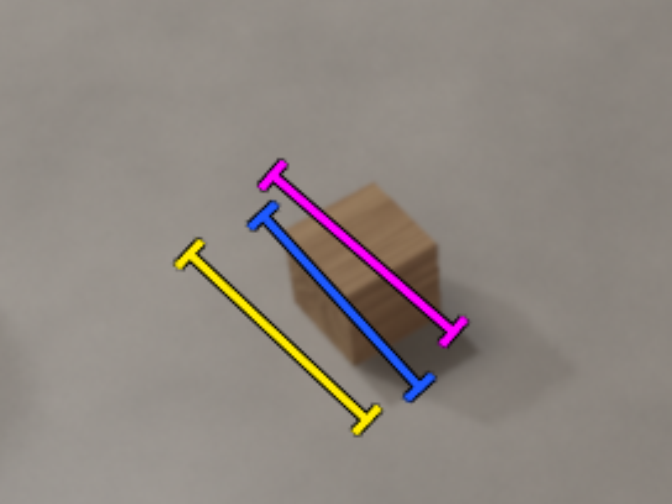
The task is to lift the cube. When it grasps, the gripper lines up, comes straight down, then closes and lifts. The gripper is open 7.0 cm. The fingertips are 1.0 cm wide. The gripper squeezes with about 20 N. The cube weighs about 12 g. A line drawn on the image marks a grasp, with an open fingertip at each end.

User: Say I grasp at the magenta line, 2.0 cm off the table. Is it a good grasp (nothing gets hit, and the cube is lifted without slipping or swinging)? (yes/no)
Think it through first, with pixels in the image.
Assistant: Open fingertips: [272, 175] and [453, 331]
Way in: clear.
The fingers overlap it by 0.7 cm from their tips.
Width at the pads: 2.6 cm
Once gripped, the pads press on it head-on.
Weight: about 12 g
Center of mass: [364, 273], 0.1 cm horizontally from the middle of where it's gripped
The pads can hold that.
Answer: yes
